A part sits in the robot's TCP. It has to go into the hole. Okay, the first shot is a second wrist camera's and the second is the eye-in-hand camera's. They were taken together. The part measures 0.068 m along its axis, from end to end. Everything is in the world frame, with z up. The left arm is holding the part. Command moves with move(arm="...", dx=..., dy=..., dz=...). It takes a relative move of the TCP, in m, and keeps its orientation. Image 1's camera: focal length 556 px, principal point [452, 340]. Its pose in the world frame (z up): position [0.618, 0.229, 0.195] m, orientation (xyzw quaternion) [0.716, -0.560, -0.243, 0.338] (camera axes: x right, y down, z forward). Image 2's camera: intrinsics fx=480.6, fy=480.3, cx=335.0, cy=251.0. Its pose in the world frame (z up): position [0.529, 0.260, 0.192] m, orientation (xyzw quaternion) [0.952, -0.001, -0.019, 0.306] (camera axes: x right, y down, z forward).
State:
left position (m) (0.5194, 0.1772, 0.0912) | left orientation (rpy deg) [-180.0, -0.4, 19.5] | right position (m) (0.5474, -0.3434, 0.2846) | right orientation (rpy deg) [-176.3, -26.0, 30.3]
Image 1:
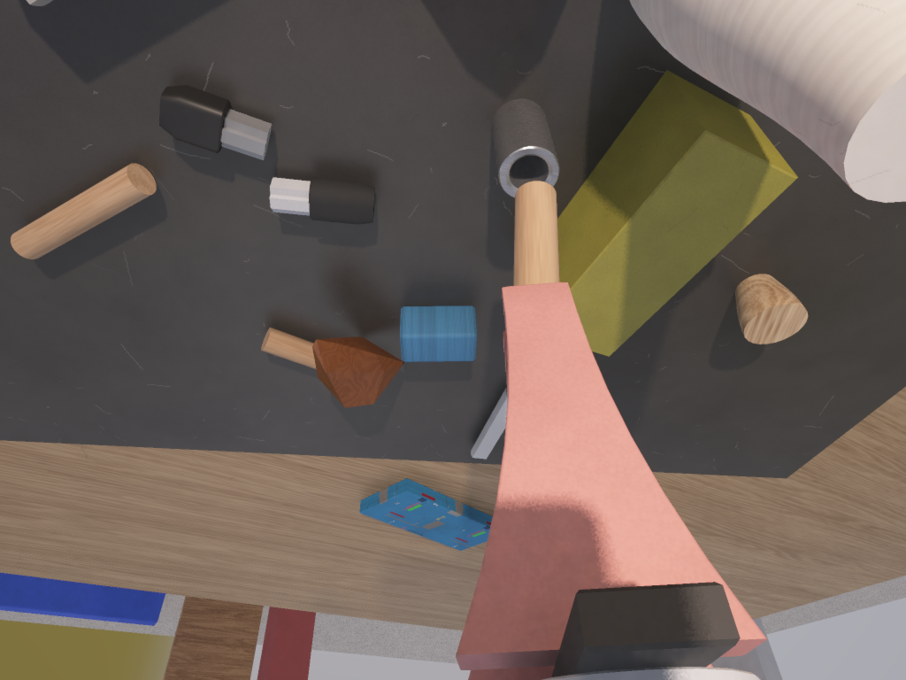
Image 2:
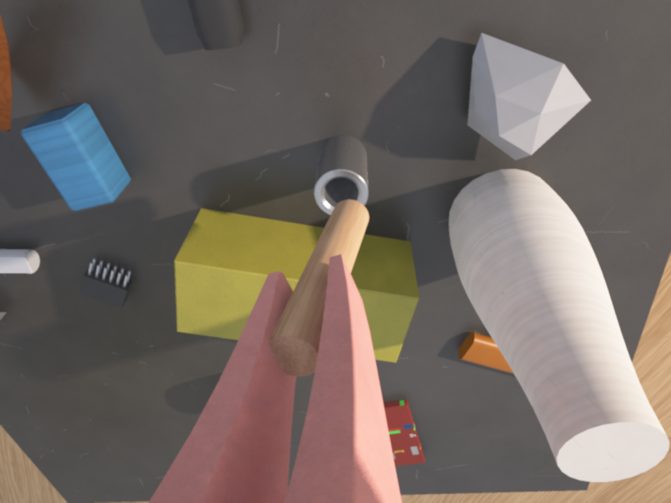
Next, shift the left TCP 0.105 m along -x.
move(arm="left", dx=-0.1050, dy=0.0000, dz=0.0000)
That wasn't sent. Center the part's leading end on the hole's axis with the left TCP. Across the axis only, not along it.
move(arm="left", dx=-0.0038, dy=-0.0017, dz=0.0000)
